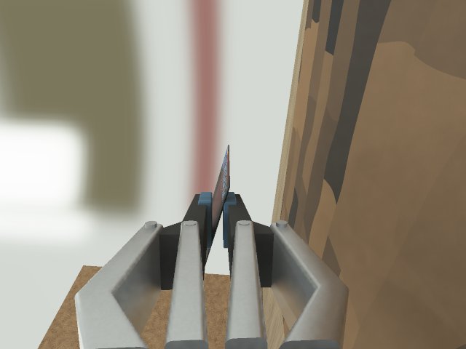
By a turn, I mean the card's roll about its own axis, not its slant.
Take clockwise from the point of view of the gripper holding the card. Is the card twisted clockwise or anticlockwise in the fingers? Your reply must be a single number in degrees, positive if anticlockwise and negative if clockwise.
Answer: -15

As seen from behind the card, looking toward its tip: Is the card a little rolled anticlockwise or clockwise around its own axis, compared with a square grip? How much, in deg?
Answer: clockwise, 15°

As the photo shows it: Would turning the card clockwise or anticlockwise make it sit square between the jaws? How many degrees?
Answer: anticlockwise, 15°

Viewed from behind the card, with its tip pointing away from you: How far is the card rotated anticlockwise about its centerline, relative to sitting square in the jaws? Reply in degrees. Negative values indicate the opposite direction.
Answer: -15
